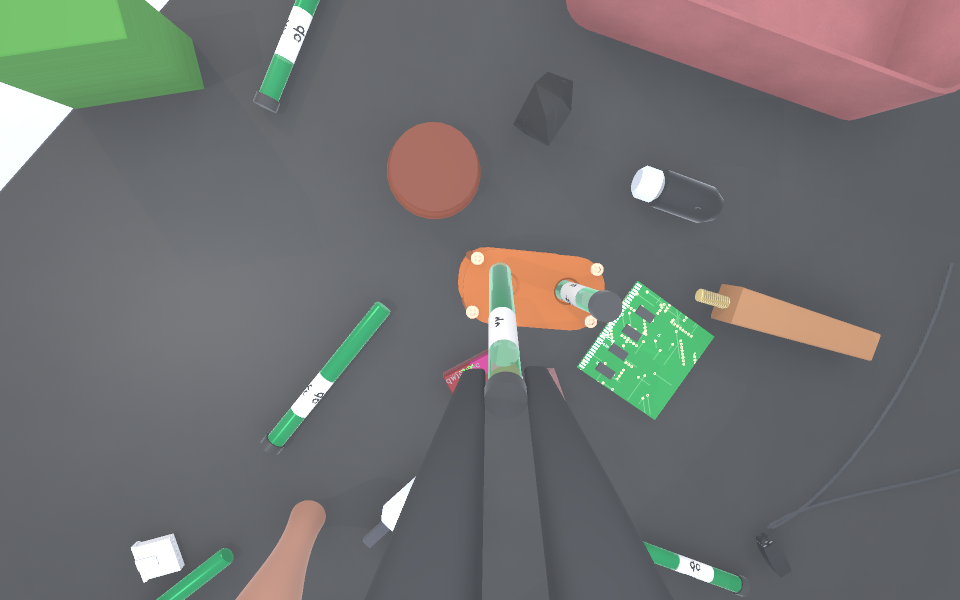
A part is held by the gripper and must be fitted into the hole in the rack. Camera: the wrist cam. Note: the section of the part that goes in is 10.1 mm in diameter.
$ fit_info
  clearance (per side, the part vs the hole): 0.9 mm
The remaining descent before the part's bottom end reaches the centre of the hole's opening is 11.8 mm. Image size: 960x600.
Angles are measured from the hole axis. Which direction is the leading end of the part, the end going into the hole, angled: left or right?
right

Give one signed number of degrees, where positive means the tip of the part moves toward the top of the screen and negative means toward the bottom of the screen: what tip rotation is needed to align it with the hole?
-16

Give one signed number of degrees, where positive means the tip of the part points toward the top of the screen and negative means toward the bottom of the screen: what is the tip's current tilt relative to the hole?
16

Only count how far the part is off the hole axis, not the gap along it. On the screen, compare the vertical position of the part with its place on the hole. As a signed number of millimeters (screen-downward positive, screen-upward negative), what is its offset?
-8 mm

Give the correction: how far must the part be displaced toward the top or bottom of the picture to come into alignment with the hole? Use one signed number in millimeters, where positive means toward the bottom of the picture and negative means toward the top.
+8 mm

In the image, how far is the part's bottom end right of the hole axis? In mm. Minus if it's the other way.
-4

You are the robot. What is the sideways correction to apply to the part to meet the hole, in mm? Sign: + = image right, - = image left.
+4 mm

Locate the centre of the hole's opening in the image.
(505, 285)

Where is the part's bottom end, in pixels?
(500, 271)

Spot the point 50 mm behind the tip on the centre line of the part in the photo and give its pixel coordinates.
(502, 317)

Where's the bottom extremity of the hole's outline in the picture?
(505, 297)

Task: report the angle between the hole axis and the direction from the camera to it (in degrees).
10 degrees

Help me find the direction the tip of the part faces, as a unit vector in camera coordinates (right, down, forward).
[0.01, -0.39, 0.92]

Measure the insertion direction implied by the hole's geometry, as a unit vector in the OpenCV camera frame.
[-0.11, -0.12, 0.99]

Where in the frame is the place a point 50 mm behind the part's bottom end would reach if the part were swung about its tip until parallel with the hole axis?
(518, 281)

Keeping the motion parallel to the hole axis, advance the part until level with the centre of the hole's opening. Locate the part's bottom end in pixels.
(496, 270)
